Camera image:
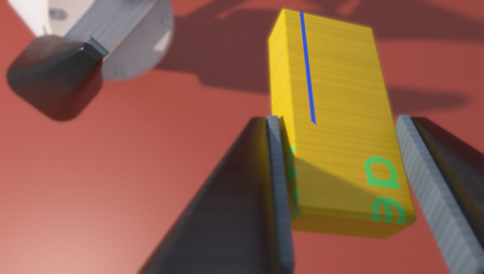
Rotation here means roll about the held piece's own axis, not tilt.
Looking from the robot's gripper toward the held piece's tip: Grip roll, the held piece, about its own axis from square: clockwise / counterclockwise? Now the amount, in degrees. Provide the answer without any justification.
15° clockwise

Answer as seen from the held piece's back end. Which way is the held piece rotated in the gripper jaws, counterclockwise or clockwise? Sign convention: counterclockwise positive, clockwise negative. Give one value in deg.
-15

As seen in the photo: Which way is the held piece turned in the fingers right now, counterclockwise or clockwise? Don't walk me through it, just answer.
clockwise
